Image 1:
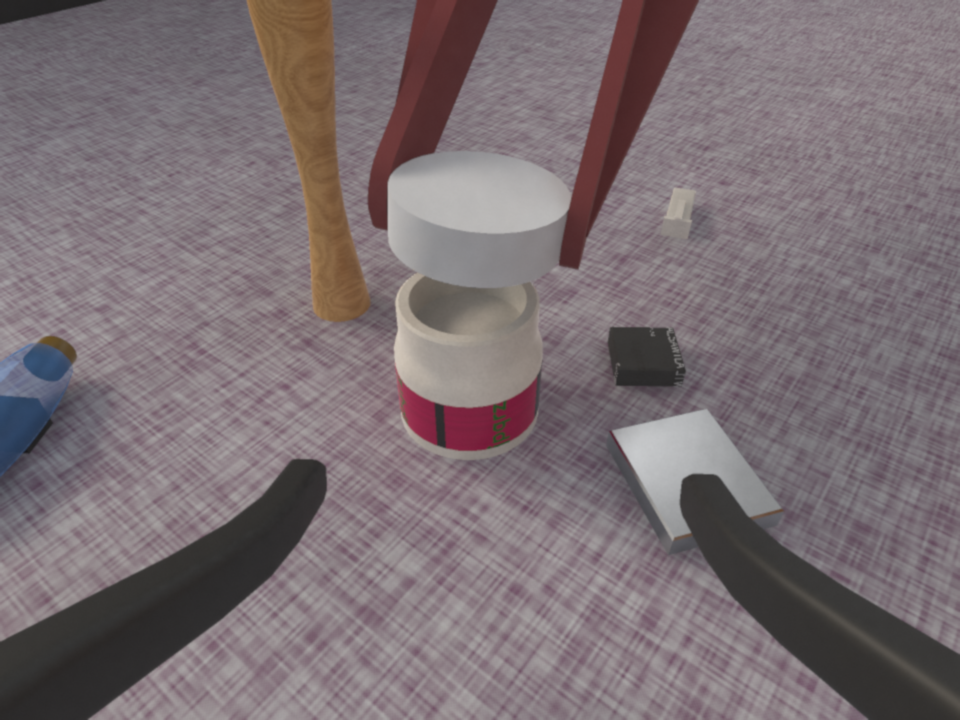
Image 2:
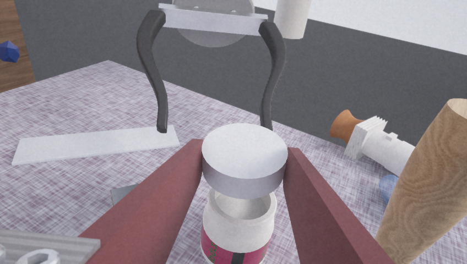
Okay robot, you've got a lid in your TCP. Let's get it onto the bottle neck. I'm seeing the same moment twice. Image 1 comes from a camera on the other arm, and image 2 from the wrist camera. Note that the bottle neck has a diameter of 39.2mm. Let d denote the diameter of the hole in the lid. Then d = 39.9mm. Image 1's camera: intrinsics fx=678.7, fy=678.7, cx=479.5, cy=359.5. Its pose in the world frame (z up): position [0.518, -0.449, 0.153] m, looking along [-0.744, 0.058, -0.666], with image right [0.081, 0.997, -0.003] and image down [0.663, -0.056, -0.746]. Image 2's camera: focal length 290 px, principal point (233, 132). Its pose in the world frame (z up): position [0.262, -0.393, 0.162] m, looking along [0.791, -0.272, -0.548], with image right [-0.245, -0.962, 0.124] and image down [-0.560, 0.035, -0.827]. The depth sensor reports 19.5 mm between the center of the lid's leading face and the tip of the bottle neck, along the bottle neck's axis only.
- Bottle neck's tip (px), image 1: (467, 297)
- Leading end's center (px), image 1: (475, 240)
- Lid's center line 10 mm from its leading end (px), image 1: (478, 203)
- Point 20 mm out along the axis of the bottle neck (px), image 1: (466, 233)
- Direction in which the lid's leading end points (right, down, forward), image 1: [-0.08, 0.77, 0.63]
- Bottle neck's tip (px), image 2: (242, 196)
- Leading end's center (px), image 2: (243, 167)
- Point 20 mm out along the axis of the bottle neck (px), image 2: (248, 170)
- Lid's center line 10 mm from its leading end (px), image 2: (244, 153)
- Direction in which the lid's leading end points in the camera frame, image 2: [-0.04, 0.80, 0.60]
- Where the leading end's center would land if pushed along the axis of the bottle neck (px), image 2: (238, 193)
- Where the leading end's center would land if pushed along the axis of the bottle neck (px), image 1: (476, 303)
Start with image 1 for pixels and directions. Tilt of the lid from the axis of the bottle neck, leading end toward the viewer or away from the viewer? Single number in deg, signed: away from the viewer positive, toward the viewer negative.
-2
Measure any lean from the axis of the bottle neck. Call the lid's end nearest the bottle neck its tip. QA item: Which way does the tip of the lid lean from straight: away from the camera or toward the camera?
The tip leans 2° toward the camera.
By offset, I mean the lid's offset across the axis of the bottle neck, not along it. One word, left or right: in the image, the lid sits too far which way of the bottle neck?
right
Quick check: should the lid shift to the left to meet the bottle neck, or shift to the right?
It should shift to the left.
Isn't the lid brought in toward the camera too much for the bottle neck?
Yes
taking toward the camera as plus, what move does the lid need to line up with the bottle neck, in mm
-2.5 mm
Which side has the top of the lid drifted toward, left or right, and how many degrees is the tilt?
Right, 5°
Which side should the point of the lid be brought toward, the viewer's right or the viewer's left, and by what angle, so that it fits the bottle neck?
The viewer's right, 5°
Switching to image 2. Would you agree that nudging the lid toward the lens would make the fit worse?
No
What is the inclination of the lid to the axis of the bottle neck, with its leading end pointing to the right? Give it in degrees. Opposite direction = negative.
4
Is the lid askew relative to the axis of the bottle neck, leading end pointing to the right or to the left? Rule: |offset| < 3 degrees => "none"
Right
